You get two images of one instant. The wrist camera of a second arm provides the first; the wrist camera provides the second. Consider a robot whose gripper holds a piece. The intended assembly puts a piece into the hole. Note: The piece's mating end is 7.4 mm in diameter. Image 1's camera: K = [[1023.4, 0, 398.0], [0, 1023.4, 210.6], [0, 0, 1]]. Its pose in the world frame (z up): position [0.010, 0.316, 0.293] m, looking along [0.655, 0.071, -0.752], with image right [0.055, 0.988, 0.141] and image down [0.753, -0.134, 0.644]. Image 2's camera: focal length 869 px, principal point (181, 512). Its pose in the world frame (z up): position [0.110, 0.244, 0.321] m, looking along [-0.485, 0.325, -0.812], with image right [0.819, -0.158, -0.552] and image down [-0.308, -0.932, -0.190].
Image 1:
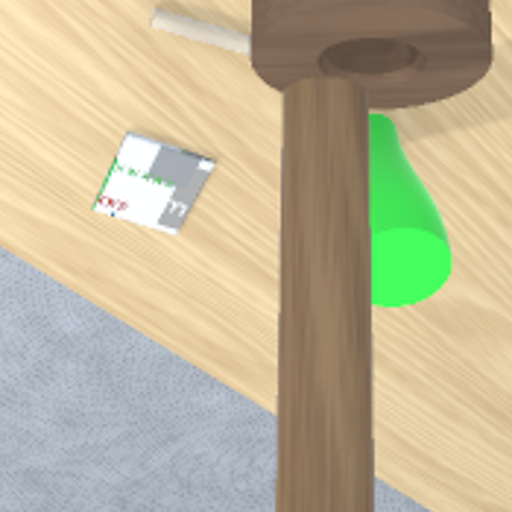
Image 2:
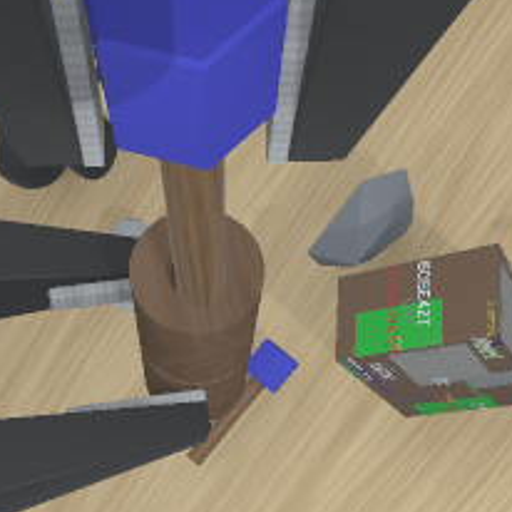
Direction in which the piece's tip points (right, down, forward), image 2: [0.05, 0.20, 0.98]
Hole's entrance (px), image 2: (196, 270)
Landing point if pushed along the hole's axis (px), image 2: (200, 293)
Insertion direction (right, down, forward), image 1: [-0.02, -0.95, 0.30]
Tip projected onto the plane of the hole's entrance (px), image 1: (326, 63)
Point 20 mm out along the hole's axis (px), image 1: (373, 288)
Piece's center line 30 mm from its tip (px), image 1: (325, 455)
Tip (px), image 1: (325, 96)
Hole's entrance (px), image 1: (372, 63)
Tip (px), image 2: (201, 284)
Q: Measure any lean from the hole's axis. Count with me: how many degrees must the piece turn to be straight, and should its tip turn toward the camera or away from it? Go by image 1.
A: 2 degrees, toward the camera.
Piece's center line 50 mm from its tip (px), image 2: (183, 41)
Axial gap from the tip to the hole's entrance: 3 mm
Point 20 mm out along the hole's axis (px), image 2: (197, 198)
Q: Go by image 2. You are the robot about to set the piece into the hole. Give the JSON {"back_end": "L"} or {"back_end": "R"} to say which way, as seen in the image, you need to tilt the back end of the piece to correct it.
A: {"back_end": "R"}
